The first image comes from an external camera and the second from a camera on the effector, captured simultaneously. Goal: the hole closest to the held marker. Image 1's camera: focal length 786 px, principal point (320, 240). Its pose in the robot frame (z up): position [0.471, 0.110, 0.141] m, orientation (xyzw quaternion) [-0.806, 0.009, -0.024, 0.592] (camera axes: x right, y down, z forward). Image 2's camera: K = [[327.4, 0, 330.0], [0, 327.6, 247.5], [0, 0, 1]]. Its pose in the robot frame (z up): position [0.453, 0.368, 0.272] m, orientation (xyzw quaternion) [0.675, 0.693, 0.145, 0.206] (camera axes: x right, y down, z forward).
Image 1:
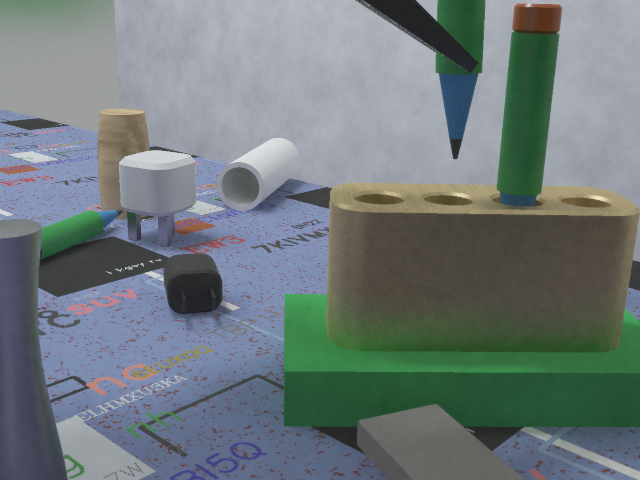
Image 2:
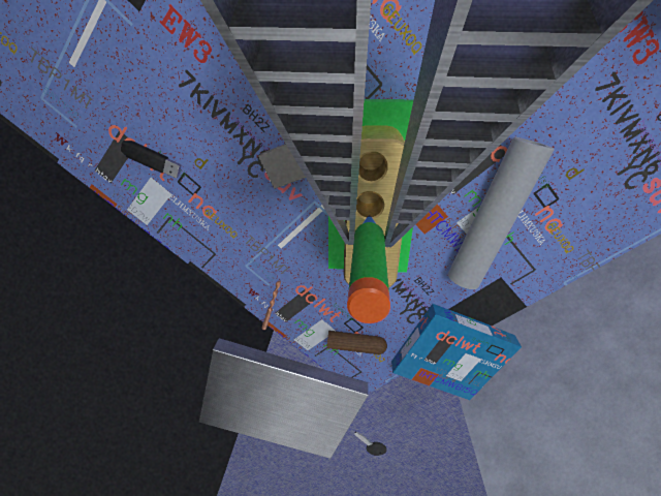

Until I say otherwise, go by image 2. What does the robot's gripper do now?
Swing the held marker's tail end 3° away from the viewer, pivoting on its leading end. Move the held marker 1.1 mm toward the viewer. Then slide it straight in.
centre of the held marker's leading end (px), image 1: (455, 158)
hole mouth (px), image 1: (448, 198)
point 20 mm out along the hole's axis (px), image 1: (453, 141)
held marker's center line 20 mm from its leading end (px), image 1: (457, 100)
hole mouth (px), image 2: (369, 205)
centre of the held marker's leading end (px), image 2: (369, 216)
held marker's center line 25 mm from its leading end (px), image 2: (369, 232)
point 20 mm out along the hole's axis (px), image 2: (369, 218)
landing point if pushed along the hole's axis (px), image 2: (369, 207)
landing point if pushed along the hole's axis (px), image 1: (452, 198)
